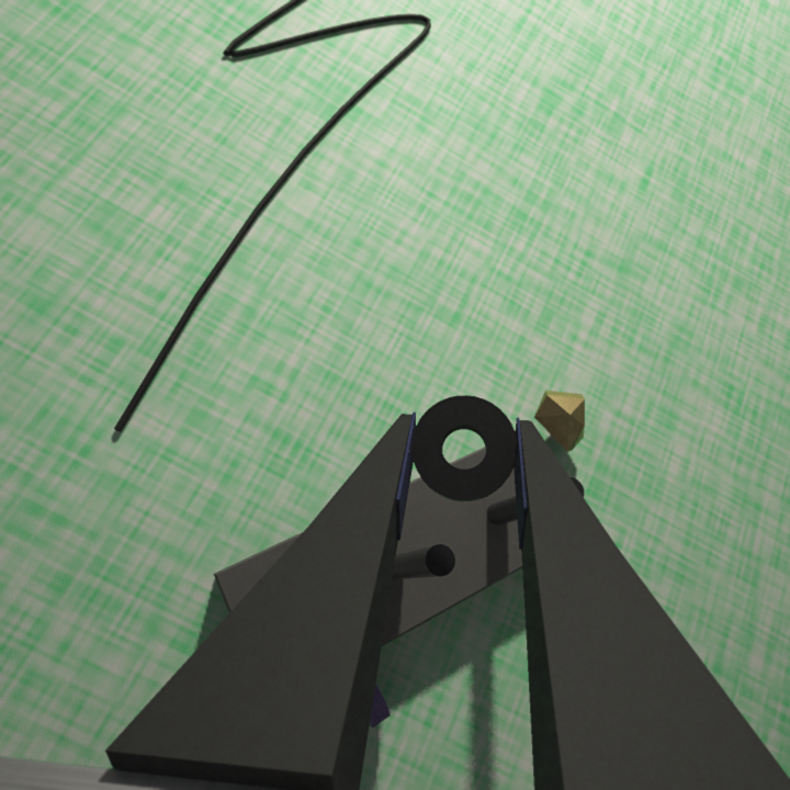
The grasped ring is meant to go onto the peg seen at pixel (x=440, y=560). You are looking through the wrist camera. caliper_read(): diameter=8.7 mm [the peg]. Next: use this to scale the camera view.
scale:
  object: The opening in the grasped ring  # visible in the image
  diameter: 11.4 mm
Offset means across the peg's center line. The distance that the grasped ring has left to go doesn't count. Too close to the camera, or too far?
Too far.
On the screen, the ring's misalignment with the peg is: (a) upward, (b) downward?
(a) upward
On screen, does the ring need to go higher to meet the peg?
No
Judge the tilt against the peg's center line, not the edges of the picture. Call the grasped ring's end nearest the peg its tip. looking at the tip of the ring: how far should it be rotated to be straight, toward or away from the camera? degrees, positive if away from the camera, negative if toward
-19°
